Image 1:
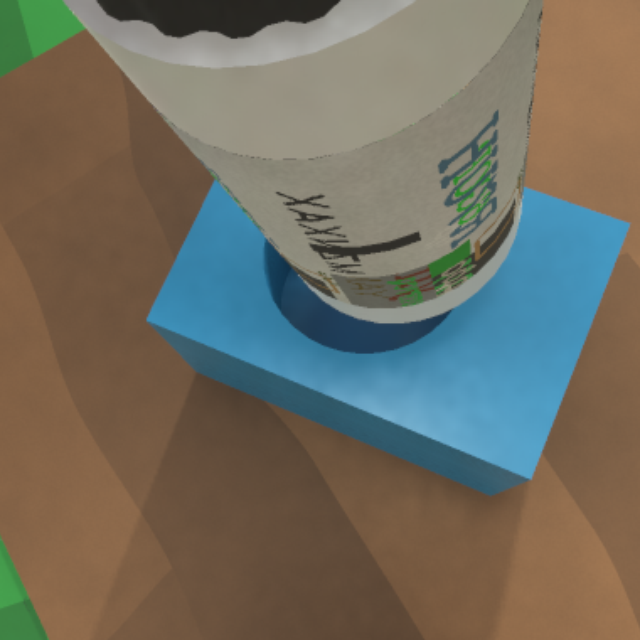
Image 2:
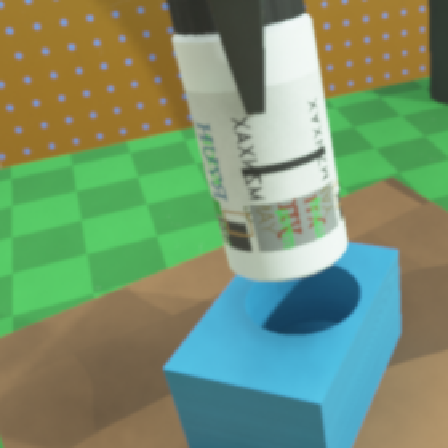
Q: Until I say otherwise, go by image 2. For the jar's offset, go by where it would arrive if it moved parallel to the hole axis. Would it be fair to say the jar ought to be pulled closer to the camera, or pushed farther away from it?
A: pushed
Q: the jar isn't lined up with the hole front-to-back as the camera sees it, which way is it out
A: forward, toward the camera
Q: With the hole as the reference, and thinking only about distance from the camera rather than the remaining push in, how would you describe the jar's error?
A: Closer to the camera than the target
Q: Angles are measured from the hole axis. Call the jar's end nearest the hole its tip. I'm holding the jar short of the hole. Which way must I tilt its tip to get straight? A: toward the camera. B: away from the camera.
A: B
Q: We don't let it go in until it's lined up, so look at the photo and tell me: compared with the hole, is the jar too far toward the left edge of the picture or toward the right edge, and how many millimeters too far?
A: Toward the left edge, 4 mm
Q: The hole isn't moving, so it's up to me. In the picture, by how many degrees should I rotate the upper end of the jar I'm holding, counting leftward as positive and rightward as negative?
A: -3°
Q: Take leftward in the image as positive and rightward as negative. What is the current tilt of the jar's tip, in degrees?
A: -3°
